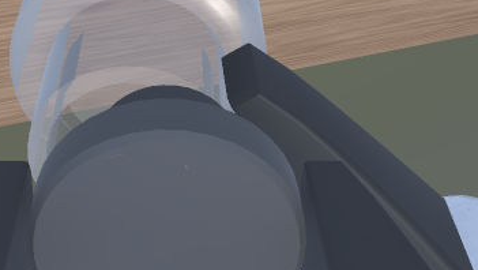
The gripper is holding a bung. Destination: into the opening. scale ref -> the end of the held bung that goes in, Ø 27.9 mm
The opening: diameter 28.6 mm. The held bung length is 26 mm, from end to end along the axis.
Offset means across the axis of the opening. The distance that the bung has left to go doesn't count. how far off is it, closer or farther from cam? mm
closer, 5 mm
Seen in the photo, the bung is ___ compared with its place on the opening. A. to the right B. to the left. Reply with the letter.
A
